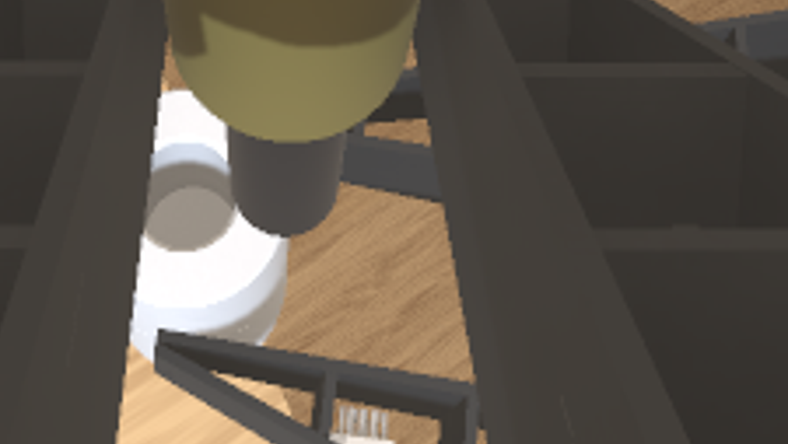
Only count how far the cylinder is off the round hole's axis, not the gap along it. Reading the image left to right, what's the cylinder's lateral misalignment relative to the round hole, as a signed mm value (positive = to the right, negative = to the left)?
+12.7 mm
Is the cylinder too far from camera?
No
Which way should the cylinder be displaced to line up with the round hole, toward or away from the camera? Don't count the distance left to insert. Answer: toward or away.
away
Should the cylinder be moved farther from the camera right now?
Yes
